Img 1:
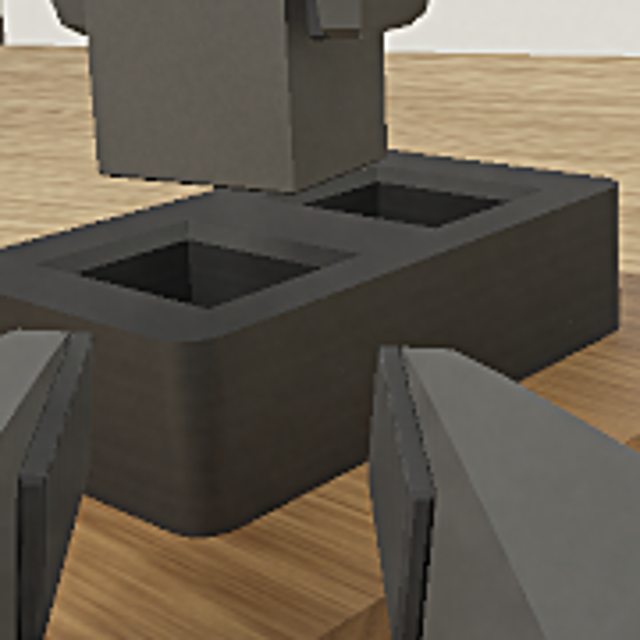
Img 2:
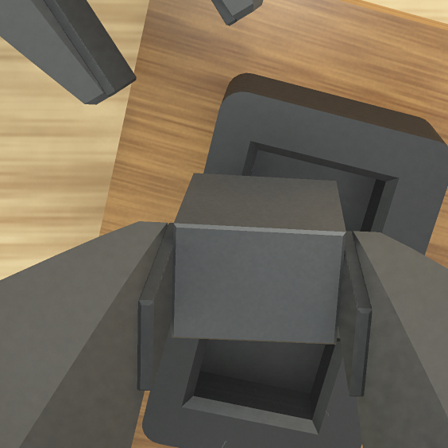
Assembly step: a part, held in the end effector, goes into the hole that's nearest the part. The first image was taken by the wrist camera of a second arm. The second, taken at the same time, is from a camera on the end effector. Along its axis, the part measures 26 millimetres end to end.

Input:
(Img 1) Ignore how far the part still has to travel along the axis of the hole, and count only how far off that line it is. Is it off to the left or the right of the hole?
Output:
right

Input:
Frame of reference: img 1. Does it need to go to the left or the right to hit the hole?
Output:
left

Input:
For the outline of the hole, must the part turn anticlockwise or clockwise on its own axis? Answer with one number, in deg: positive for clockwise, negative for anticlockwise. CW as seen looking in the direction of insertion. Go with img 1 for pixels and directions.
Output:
11

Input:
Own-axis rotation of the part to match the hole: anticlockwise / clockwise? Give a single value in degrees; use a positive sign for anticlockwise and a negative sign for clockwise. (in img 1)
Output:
-11

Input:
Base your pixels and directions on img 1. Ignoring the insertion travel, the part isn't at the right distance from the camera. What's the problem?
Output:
It's too close to the camera.

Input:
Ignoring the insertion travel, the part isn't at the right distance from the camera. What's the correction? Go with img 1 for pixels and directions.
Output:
Move it farther from the camera.

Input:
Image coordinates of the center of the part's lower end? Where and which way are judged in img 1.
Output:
(244, 168)

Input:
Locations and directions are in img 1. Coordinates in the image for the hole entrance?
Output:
(196, 259)

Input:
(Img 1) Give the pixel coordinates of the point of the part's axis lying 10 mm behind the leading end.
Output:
(239, 81)

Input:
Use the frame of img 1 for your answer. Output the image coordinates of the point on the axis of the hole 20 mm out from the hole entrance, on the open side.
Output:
(183, 97)

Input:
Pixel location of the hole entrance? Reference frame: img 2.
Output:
(309, 214)

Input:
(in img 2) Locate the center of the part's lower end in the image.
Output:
(262, 225)

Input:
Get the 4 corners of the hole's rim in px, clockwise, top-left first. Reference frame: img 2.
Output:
(257, 152), (387, 184), (359, 273), (233, 244)

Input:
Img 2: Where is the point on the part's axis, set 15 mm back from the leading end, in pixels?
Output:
(259, 257)

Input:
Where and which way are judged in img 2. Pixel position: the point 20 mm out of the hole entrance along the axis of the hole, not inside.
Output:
(313, 253)

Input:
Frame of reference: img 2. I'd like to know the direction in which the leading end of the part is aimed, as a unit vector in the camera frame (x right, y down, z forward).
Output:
[-0.05, -0.27, 0.96]

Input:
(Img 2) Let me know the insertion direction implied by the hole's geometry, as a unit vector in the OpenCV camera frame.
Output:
[-0.06, -0.26, 0.96]

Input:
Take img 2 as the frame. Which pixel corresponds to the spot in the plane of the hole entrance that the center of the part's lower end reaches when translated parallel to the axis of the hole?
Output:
(264, 202)

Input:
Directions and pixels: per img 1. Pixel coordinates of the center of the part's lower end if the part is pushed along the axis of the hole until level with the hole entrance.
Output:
(251, 272)

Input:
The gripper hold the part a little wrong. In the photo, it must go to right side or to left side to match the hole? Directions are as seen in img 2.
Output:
Right side

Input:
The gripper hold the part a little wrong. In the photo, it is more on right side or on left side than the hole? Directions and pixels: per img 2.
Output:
Left side

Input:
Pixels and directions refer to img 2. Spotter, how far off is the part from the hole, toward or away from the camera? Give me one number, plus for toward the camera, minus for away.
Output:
+3 mm

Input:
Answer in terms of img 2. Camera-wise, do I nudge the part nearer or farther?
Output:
farther
